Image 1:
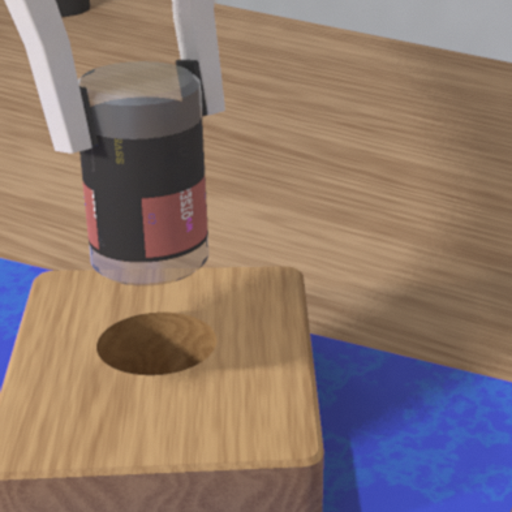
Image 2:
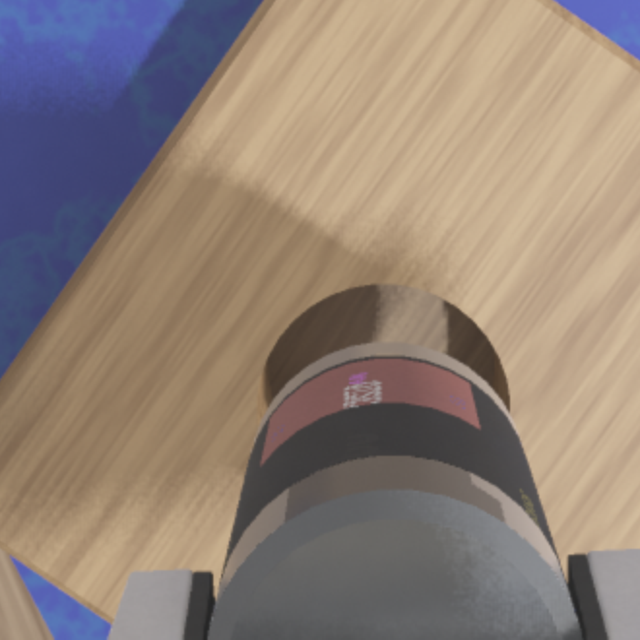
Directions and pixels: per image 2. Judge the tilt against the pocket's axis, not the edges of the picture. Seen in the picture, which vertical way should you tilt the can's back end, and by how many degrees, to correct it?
Up, 2°
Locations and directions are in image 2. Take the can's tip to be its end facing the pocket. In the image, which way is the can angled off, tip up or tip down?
Tip up
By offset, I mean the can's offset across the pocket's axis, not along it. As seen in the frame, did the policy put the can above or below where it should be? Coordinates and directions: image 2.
Below
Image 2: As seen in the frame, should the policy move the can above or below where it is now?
Above
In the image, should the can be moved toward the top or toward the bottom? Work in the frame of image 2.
Top
